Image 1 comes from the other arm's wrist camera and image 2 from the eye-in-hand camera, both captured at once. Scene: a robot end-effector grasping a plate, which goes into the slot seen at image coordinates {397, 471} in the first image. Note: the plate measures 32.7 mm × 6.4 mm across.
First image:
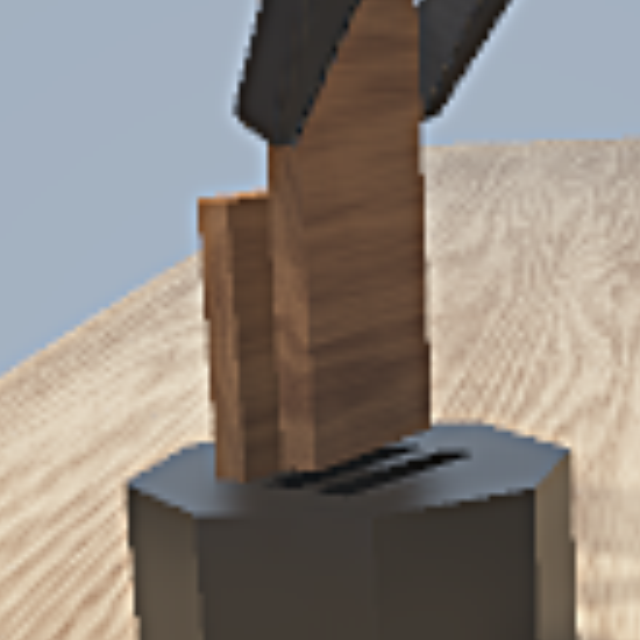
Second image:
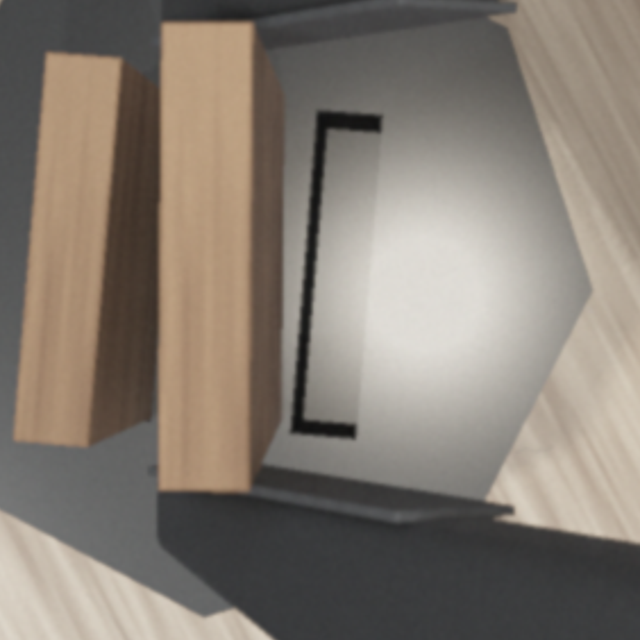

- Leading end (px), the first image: [359, 448]
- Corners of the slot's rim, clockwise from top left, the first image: [313, 491], [444, 449], [477, 453], [347, 496]
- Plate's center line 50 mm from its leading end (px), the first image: [346, 138]
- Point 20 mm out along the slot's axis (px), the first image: [391, 347]
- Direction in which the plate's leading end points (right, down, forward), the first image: [0.04, 0.95, 0.29]
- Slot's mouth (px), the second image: [336, 274]
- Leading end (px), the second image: [252, 256]
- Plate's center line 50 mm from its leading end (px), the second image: [224, 256]
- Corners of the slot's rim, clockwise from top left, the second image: [316, 109], [383, 114], [356, 440], [289, 434]
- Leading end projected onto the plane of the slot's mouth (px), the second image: [254, 257]
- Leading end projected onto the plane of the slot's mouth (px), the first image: [360, 465]

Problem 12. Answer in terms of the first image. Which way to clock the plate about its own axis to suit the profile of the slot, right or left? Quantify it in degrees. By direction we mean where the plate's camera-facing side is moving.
Left, 4.3°

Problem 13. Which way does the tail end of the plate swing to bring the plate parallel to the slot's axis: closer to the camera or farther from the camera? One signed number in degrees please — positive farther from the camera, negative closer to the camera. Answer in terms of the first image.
+1.6

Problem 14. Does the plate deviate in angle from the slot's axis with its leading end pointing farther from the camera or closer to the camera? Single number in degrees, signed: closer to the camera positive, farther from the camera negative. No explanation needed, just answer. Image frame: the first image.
-1.6

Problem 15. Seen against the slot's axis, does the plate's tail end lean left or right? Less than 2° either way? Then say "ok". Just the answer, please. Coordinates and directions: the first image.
ok

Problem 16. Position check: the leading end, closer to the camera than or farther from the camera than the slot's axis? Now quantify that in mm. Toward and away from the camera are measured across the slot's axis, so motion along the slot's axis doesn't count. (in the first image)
Farther, 6.3 mm

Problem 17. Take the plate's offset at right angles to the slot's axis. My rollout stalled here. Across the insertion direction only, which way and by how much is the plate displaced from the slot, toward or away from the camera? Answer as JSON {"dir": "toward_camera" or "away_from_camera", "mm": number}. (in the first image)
{"dir": "away_from_camera", "mm": 6.3}

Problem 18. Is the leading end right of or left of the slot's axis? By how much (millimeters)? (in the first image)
Left, 5.9 mm

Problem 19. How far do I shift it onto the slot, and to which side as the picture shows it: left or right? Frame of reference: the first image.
5.9 mm to the right
